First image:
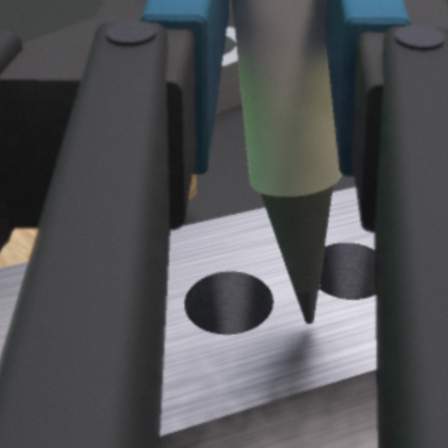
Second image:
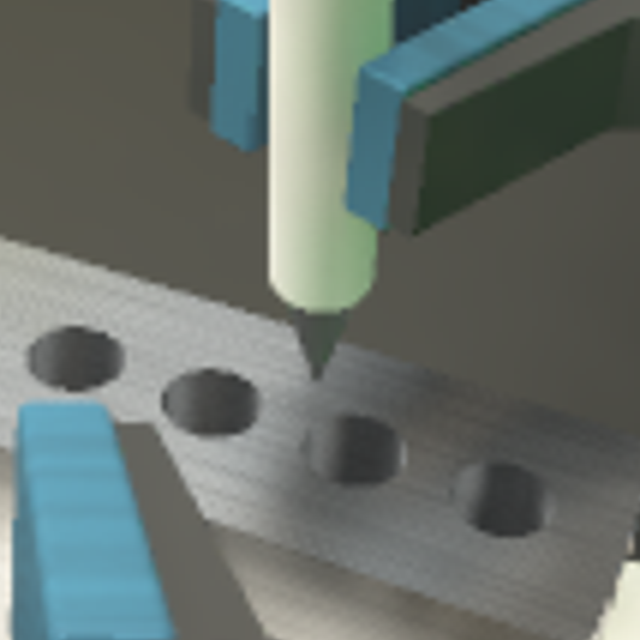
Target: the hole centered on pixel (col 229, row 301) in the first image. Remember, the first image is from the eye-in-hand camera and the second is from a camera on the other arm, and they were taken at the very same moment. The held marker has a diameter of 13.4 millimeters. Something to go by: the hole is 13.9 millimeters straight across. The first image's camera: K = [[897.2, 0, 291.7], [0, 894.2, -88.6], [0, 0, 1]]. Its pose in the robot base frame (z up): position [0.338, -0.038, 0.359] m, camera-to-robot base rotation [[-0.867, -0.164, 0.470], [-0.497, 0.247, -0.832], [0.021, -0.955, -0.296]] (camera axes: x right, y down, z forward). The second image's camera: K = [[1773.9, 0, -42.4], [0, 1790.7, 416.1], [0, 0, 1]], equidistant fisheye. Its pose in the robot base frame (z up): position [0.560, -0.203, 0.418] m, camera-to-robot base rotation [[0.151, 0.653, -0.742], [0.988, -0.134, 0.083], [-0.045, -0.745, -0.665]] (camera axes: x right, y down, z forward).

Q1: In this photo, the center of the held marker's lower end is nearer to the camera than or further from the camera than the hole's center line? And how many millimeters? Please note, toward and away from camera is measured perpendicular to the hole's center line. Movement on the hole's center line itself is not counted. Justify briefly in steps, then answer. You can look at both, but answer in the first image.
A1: The first image: leading end at (309, 321), hole at (229, 301)
The second image: leading end at (315, 377), hole at (355, 449)
Let g be the gap along the axis, d the offset away from the first image's camera, and s the offset to the right in the first image
s ≈ 12.2 mm
In the first image it looks -3.1 mm out along the axis: 0.76 g + 0.65 d - 0.03 s = -3.1
In the second image it looks 8.9 mm out along the axis: 0.74 g - 0.55 d + 0.39 s = 8.9
Solving: g = 1.3 mm, d = -5.8 mm
=> 5.8 mm nearer
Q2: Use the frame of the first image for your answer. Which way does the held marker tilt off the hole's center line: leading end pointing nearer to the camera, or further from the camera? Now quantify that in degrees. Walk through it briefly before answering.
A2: Leading end at (309, 321)
30 mm back along its center line: (290, 126)
If it were straight, that would be at (315, 144)
The difference has a component of 22.5 px further from the camera
At about 3.77 px/mm, that's 22.5 / 3.77 = 6.0 mm
Its top leans asin(6.0 / 30) = 12° that way, so its leading end points nearer to the camera
=> 12 degrees nearer
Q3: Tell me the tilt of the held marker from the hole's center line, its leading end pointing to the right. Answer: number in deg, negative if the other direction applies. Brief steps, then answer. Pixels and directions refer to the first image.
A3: Leading end at (309, 321)
30 mm back along its center line: (290, 126)
If it were straight, that would be at (315, 144)
The difference has a component of 23.2 px to the left
At about 7.05 px/mm, that's 23.2 / 7.05 = 3.3 mm
Its top leans asin(3.3 / 30) = 6° that way, so its leading end points to the right
=> 6
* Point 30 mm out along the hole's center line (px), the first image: (229, 130)
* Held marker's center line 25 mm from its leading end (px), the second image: (321, 256)
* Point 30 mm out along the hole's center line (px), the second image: (379, 265)
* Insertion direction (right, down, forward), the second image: [0.05, 0.75, 0.67]
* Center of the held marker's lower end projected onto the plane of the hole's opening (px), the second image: (315, 385)
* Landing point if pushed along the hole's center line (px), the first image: (309, 328)
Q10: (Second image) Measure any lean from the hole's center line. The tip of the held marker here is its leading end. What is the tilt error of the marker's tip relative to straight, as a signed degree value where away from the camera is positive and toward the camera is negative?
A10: +13°
